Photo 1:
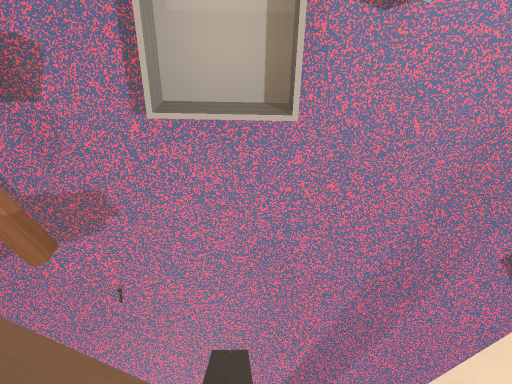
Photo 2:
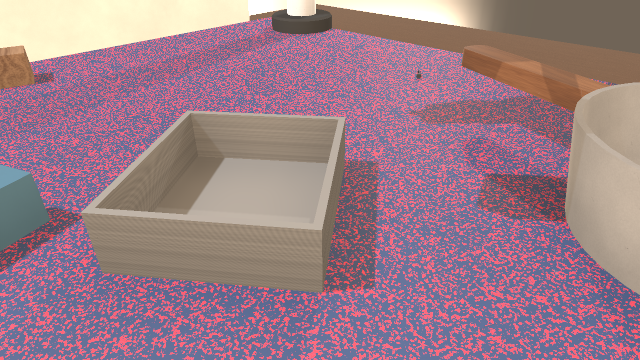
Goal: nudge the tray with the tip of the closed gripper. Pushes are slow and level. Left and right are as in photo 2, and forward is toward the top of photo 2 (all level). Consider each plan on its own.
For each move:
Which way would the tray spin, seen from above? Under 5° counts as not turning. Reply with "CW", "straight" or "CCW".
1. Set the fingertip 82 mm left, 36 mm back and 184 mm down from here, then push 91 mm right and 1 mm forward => CW
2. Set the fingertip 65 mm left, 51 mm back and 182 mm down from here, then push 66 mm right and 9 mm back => CW
